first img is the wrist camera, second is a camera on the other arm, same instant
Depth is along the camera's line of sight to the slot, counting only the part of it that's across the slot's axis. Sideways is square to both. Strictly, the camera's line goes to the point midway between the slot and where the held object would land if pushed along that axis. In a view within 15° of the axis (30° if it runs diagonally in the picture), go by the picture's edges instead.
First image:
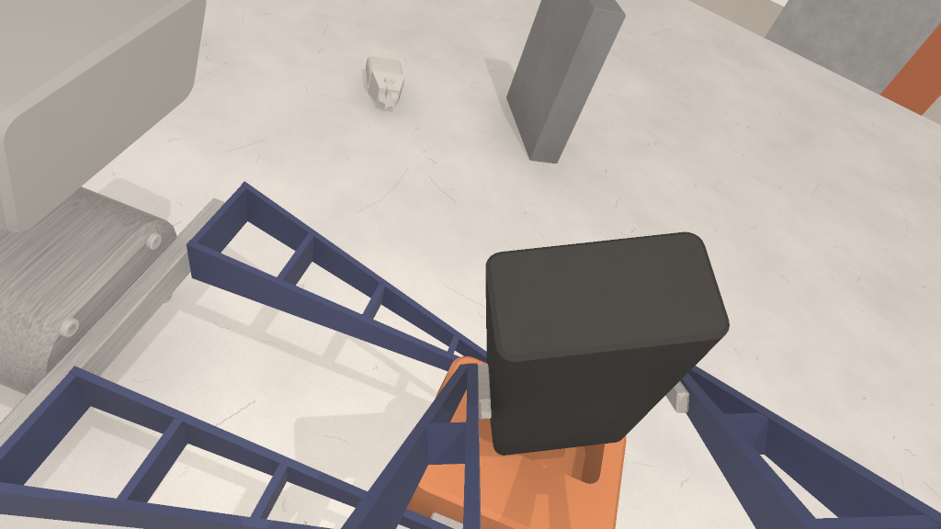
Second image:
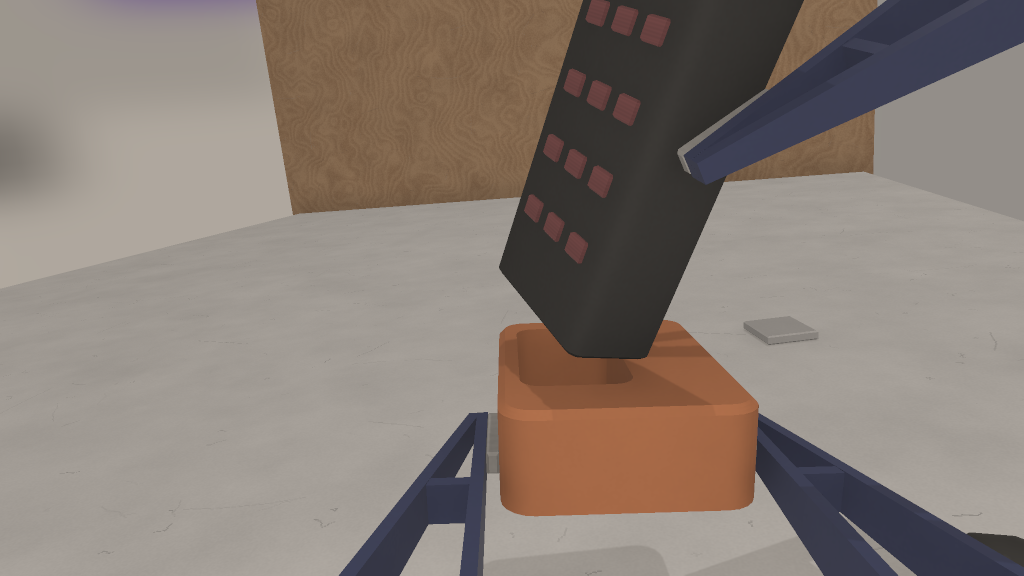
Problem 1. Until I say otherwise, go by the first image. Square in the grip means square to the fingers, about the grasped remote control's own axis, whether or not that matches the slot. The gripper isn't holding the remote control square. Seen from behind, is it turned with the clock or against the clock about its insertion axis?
It's turned against the clock.
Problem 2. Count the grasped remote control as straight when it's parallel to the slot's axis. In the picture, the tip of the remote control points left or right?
right
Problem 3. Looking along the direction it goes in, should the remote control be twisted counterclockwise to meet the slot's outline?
No.
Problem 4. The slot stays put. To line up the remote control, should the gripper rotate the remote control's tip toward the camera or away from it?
Rotate the tip 22° toward the camera.
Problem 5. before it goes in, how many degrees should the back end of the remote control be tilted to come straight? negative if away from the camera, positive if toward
-22°
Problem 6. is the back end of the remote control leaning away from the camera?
no
